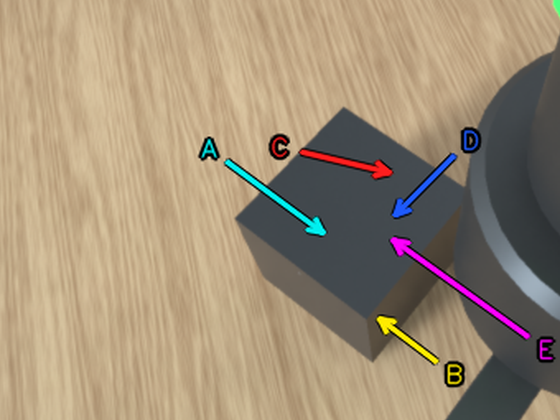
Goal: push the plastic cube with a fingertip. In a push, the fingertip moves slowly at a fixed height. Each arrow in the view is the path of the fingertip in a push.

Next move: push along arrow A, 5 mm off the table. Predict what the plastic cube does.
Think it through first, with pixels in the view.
The push goes from (227, 162) to (322, 232).
In the view, it goes mostly right.
The center of mass is at (358, 238). Projected to the push's height, it's at (361, 260).
The push's line passes through the center of mass.
Pushing right, through the center of mass, slides it with almost no turn.
Answer: It slides along with almost no turn.
